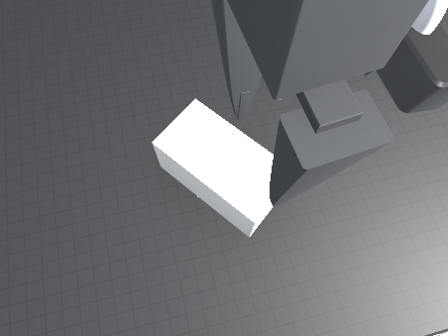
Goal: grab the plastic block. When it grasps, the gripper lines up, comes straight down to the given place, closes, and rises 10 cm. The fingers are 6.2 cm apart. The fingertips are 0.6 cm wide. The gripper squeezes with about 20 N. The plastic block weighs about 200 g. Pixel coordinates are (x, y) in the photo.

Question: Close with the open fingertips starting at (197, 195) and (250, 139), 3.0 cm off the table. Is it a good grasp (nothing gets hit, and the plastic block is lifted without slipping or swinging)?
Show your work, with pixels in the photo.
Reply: Way in: clear.
The fingers overlap it by 1.9 cm from their tips.
Width at the pads: 4.8 cm
Once gripped, the pads press on it head-on.
Weight: about 200 g
Center of mass: (222, 168), 0.2 cm horizontally from the middle of where it's gripped
The pads can hold that.
Answer: Yes.
